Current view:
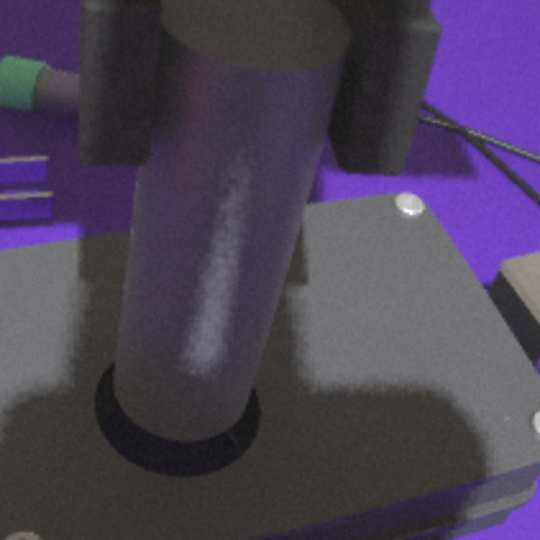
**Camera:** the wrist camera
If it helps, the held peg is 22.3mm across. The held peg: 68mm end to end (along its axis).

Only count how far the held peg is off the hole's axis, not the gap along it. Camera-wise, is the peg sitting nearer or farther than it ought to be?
farther

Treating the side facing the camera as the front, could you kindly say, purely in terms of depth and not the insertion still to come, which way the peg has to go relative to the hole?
Toward the front
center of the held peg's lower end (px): [181, 384]
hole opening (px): [178, 405]
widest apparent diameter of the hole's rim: 167 px
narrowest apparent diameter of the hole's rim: 134 px
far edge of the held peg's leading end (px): [190, 333]
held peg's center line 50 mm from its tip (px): [230, 141]
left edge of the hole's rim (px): [96, 390]
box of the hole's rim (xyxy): [95, 340, 260, 476]
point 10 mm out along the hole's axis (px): [185, 366]
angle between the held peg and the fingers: 3°
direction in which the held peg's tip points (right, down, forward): [-0.03, 0.63, 0.77]

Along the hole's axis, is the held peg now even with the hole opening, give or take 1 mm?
yes
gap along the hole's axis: 0.04 cm
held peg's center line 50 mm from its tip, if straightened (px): [222, 140]
